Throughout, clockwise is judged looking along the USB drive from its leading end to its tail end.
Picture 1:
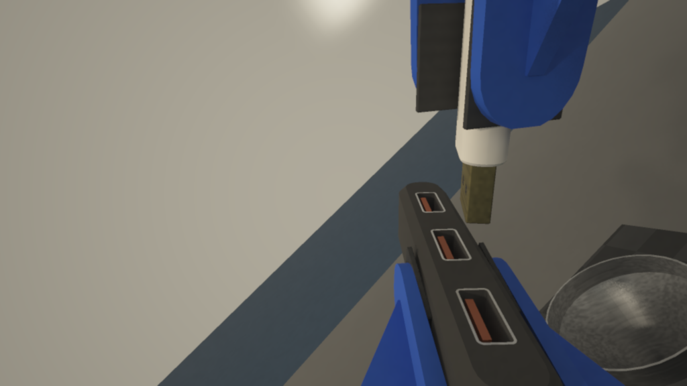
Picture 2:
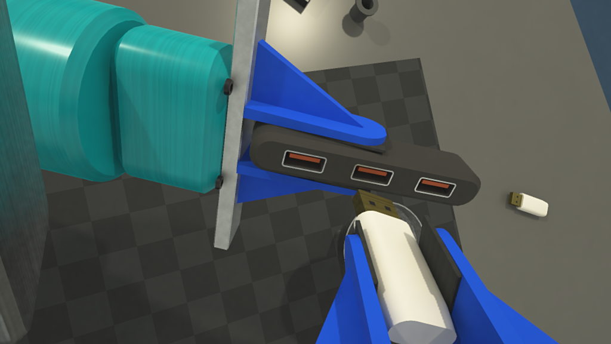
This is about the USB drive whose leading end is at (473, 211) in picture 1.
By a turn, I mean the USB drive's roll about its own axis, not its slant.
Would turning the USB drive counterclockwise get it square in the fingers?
No
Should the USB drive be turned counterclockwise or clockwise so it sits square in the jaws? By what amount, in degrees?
Clockwise, 27 deg
